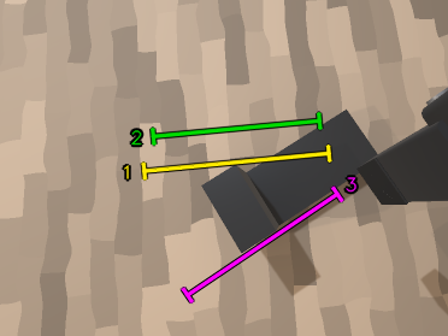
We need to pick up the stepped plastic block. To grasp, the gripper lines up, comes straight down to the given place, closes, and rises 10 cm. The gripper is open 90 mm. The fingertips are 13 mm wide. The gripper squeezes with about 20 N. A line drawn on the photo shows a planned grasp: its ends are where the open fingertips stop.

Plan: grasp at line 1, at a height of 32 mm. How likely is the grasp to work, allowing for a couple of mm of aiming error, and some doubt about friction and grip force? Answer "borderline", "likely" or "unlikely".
unlikely
